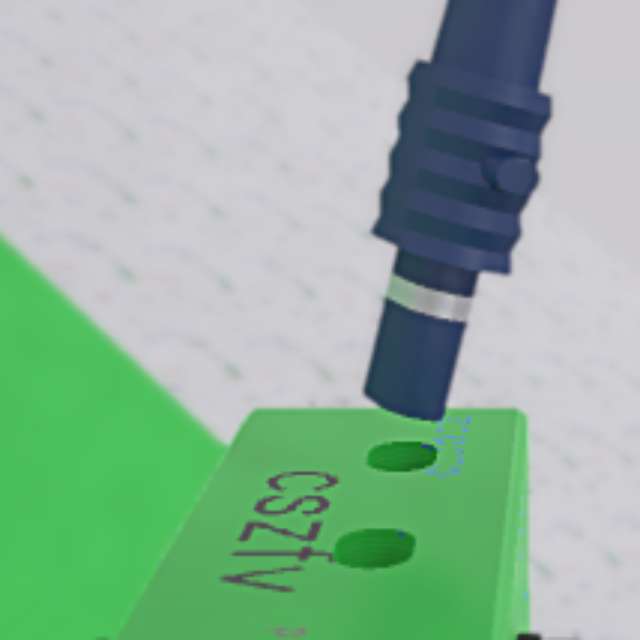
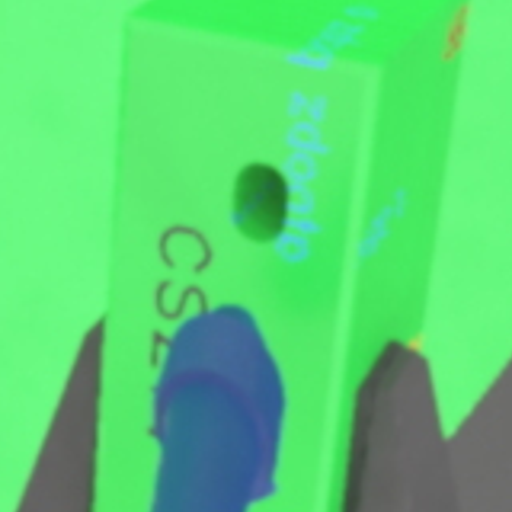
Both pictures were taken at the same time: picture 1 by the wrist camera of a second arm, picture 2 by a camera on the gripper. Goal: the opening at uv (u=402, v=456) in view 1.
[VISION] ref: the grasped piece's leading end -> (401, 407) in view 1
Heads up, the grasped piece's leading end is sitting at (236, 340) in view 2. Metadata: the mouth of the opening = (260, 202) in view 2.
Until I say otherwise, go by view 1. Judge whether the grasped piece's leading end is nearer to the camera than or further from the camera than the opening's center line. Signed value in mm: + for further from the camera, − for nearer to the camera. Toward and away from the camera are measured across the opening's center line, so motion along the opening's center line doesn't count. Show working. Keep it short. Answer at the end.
View 1: leading end at (401, 407), opening at (402, 456)
View 2: leading end at (236, 340), opening at (260, 202)
Let g be the gap along the axis, d the offset away from view 1's camera, and s the offset to the right in view 1
s ≈ 0.1 mm
In view 1 it looks 3.9 mm out along the axis: 0.95 g + 0.3 d = 3.9
In view 2 it looks 11.5 mm out along the axis: 0.47 g - 0.66 d - 0.58 s = 11.5
Solving: g = 7.9 mm, d = -11.9 mm
Answer: -11.9
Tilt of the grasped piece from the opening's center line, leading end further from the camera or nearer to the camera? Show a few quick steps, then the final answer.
If it were straight, the grasped piece would be seen about 74° from end-on
It's seen about 80° from end-on
Its tail end leans 80 - 74 = 6° further from the camera, so its leading end points nearer to the camera
Answer: Nearer
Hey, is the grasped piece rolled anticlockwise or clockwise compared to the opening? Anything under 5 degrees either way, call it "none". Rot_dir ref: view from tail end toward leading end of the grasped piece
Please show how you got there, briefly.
Across its leading end, its midline runs from (372, 402) to (430, 411)
Matched to the opening, that would run from (369, 398) to (434, 415)
So it's rolled about 30° anticlockwise
Answer: Anticlockwise
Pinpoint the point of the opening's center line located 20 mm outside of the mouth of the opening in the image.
(394, 225)
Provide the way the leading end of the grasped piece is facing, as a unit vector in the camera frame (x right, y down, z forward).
[-0.26, 0.95, 0.20]
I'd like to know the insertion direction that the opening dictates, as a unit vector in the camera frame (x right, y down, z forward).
[0.00, 0.95, 0.32]
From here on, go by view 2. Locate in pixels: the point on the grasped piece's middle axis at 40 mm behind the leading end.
(199, 501)
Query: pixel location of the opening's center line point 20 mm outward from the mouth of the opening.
(189, 274)
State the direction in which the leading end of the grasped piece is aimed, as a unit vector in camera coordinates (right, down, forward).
[0.03, -0.35, 0.94]
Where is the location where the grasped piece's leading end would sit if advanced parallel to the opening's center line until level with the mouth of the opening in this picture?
(261, 310)
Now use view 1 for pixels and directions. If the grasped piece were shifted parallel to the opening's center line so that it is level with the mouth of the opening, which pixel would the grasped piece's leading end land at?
(404, 500)
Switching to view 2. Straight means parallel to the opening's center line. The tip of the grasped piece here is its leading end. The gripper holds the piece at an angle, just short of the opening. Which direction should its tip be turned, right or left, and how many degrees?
Right, 16 degrees
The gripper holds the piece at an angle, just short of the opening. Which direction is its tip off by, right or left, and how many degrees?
Left, 16 degrees
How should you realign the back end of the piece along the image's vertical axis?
Tilt it down
